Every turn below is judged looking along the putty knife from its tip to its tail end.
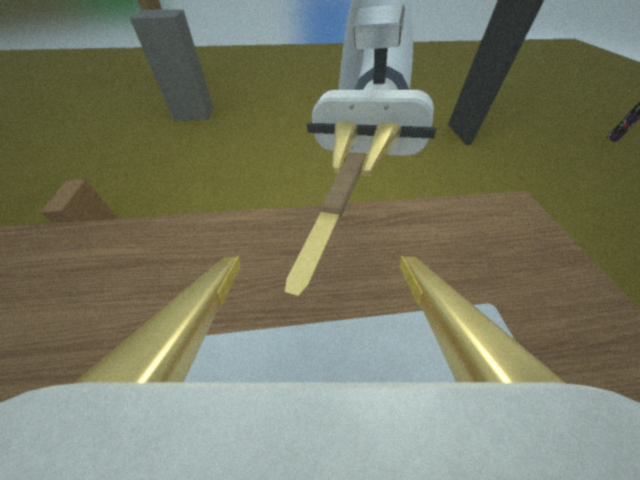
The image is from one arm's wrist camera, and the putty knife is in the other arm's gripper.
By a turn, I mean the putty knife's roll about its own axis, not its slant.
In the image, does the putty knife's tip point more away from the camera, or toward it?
toward
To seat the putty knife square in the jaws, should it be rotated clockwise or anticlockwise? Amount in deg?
clockwise, 3°
